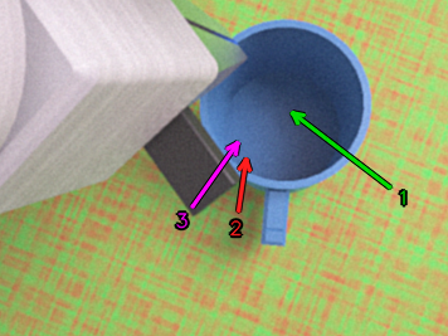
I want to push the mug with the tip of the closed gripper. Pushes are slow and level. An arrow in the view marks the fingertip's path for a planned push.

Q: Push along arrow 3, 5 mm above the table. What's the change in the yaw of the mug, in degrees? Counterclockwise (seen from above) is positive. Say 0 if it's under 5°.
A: -10
